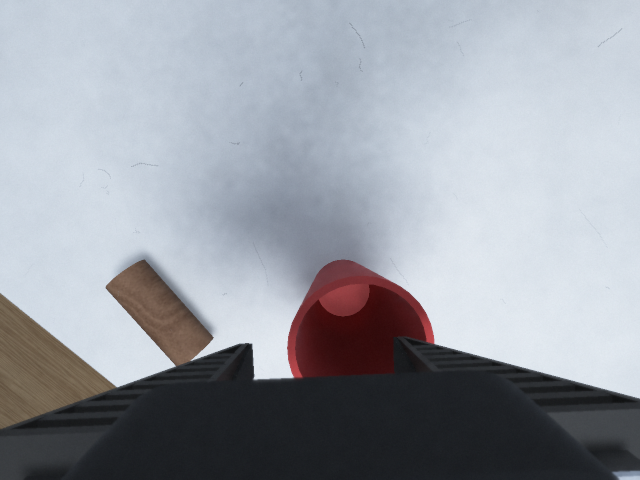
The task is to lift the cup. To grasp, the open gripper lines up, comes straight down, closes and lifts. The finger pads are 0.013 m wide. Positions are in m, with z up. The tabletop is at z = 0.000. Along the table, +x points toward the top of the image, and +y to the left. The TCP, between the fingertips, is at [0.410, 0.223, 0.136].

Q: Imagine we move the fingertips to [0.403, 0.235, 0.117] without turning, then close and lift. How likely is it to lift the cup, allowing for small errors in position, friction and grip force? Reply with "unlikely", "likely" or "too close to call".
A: unlikely

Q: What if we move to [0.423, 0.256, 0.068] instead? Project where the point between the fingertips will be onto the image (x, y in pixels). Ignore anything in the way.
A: [262, 283]

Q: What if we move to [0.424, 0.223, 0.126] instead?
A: [323, 312]

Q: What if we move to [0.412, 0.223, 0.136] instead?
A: [323, 352]

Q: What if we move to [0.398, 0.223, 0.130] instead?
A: [323, 381]
